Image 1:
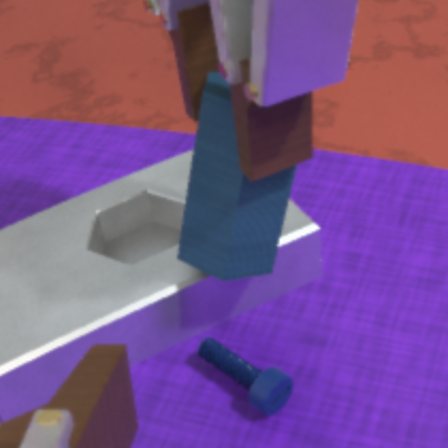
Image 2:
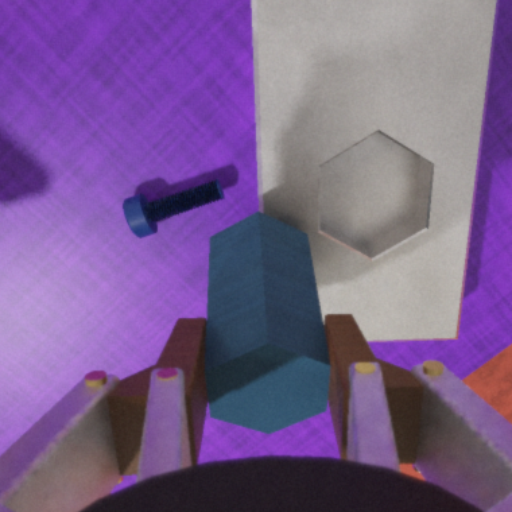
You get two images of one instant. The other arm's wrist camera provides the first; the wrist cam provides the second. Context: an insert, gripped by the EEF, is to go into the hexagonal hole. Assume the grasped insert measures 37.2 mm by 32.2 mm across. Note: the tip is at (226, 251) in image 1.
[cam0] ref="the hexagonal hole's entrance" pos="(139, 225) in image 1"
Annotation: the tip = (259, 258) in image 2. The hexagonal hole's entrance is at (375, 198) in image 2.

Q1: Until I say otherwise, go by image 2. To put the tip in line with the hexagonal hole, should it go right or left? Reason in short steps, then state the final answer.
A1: Tip at (259, 258), hexagonal hole at (375, 198)
Gap along the axis ≈ 6.1 mm
Pushed straight in, it lands at (259, 252)
Its miss has a component of 126.7 px left
Scale that way ≈ 2.91 px/mm
Offset = 126.7 / 2.91 = 43.5 mm
Answer: Right
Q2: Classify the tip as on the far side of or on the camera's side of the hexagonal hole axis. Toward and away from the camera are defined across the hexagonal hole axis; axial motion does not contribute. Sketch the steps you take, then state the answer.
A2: Image 2: tip at (259, 258), hexagonal hole at (375, 198)
Image 1: tip at (226, 251), hexagonal hole at (139, 225)
Let g be the gap along the axis, d the offset away from image 2's camera, and s the offset to the right in image 2
s ≈ -43.6 mm
In image 2 it looks -10.4 mm out along the axis: 0.29 g + 0.89 d + 0.36 s = -10.4
In image 1 it looks -16.5 mm out along the axis: 0.79 g + 0.32 d + 0.52 s = -16.5
Solving: g = 6.2 mm, d = 3.9 mm
Answer: Far side
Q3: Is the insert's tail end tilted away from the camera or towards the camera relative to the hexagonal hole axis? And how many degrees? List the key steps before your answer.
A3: If it were straight, the insert would be seen about 18° from end-on
It's seen about 37° from end-on
Its tail end leans 37 - 18 = 19° away from the camera, so its tip points towards the camera
Answer: Away, 19 degrees
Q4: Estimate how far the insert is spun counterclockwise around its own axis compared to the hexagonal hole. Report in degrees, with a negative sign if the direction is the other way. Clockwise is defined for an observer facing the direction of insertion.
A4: 0
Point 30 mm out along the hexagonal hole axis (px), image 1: (123, 160)
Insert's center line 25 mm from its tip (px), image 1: (238, 187)
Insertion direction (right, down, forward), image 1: [0.00, 0.66, 0.75]
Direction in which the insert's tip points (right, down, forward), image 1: [-0.25, 0.77, 0.58]
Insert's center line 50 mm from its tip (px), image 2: (266, 366)
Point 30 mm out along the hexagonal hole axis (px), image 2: (393, 221)
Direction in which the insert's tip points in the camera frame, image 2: [-0.09, -0.68, 0.73]
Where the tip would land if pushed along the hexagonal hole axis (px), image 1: (228, 264)
